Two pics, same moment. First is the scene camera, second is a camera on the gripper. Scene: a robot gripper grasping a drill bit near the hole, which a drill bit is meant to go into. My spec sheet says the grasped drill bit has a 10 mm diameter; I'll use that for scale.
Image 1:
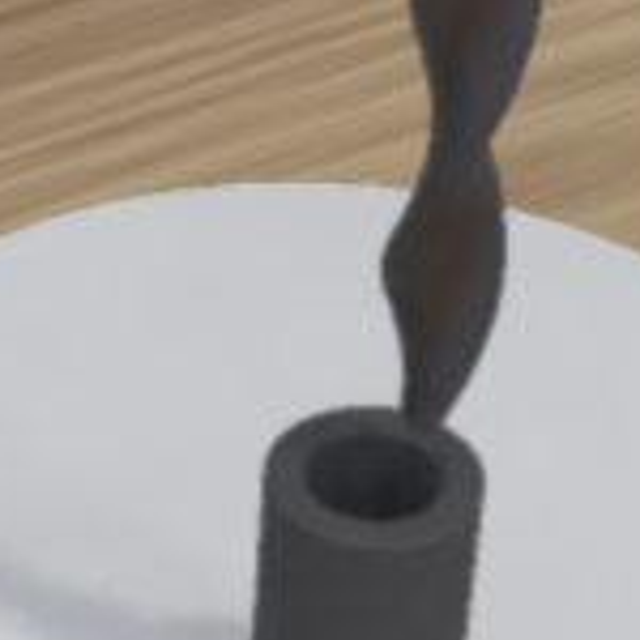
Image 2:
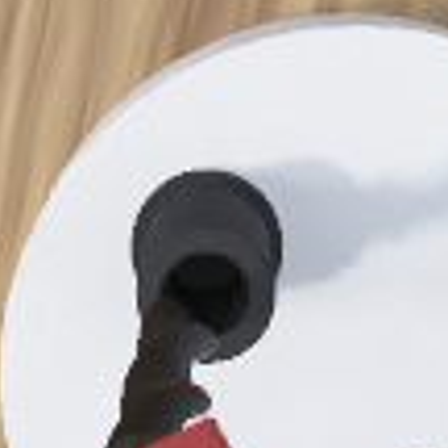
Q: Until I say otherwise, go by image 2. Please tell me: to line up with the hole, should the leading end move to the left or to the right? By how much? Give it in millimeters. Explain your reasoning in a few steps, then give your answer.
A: Leading end at (180, 327), hole at (206, 296)
Gap along the axis ≈ 8.8 mm
Pushed straight in, it lands at (181, 310)
Its miss has a component of 24.3 px to the left
Scale that way ≈ 7.54 px/mm
Offset = 24.3 / 7.54 = 3.2 mm
Answer: Right, 3.2 mm

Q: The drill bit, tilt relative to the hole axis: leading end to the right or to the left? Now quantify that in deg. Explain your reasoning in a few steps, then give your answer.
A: Leading end at (180, 327)
30 mm back along its center line: (167, 394)
If it were straight, that would be at (175, 400)
The difference has a component of 8.5 px to the left
At about 9.01 px/mm, that's 8.5 / 9.01 = 0.9 mm
Its tail end leans asin(0.9 / 30) = 2° that way, so its leading end points to the right
Answer: Right, 2°

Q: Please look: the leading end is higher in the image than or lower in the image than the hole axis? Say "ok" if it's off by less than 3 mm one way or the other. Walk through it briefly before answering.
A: Leading end at (180, 327), hole at (206, 296)
Gap along the axis ≈ 8.8 mm
Pushed straight in, it lands at (181, 310)
Its miss has a component of 13.7 px toward the bottom of the picture
Scale that way ≈ 7.37 px/mm
Offset = 13.7 / 7.37 = 1.9 mm
Answer: ok

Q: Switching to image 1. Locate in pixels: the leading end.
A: (427, 394)

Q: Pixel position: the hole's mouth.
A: (374, 471)

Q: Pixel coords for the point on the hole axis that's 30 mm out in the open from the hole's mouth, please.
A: (403, 165)

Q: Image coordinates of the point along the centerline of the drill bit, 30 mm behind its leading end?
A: (464, 83)

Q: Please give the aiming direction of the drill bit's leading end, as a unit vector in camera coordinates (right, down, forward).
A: [-0.02, 0.65, 0.76]

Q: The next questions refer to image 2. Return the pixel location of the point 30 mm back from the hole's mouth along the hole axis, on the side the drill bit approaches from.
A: (205, 361)

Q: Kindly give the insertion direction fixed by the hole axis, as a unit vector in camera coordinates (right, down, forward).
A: [0.03, -0.25, 0.97]

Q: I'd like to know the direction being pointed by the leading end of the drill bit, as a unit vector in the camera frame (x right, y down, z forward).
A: [0.06, -0.23, 0.97]

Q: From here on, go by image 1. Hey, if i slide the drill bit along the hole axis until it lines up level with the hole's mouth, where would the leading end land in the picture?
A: (418, 480)
